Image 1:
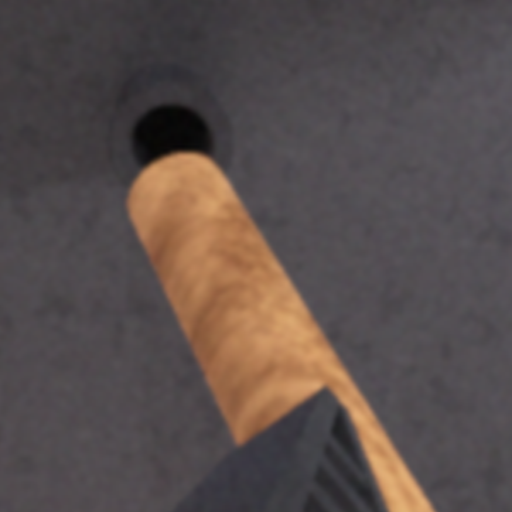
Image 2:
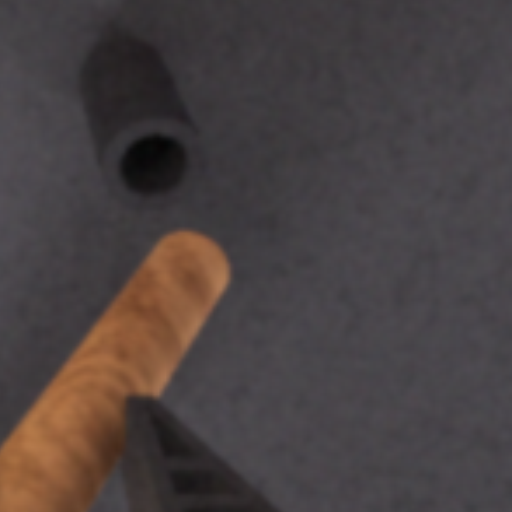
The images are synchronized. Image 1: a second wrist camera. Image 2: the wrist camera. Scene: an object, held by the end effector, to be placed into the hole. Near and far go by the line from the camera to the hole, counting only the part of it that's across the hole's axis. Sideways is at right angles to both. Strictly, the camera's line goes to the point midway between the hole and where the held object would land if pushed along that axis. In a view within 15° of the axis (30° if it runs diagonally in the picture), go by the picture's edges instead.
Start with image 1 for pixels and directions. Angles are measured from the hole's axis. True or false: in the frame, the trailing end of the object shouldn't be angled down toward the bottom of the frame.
True
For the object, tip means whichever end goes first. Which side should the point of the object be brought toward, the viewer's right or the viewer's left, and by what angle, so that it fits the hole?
The viewer's right, 16°
